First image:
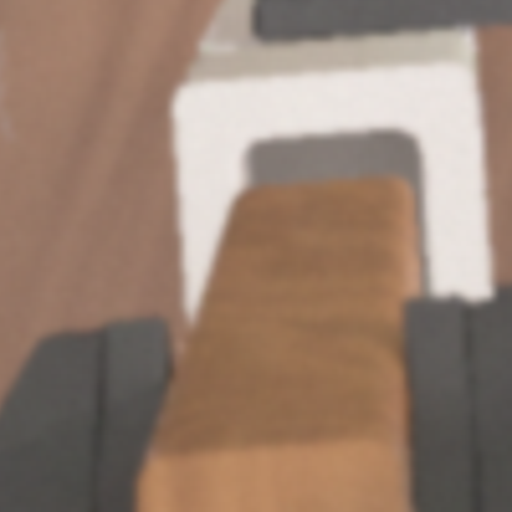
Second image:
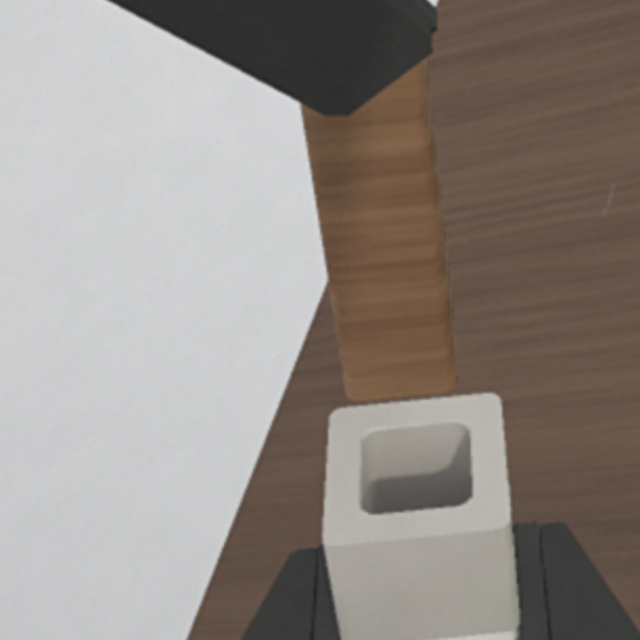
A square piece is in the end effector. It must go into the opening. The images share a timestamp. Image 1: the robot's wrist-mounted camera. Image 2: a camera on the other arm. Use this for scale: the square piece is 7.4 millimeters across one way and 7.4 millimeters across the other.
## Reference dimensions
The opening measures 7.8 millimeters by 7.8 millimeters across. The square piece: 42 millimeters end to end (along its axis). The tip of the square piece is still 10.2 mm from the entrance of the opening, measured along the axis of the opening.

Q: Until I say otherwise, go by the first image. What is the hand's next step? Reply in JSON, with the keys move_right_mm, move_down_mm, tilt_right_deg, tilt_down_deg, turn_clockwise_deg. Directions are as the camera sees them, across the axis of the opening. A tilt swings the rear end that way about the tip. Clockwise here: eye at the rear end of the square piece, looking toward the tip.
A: {"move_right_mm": 0.0, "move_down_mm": 0.0, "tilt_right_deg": 0, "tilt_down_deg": 0, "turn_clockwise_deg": 0}
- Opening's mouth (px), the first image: [333, 227]
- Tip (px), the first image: [325, 276]
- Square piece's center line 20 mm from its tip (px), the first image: [306, 397]
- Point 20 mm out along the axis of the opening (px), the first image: [317, 331]
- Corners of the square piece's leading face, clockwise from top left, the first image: [225, 188], [412, 173], [426, 365], [238, 380]
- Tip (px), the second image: [401, 357]
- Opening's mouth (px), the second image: [416, 465]
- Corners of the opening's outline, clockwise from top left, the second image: [362, 430], [468, 419], [473, 502], [359, 514]
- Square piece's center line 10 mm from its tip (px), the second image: [386, 240]
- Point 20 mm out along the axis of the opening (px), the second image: [386, 242]
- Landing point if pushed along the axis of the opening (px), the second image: [416, 465]
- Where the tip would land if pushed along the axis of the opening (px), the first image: [333, 227]
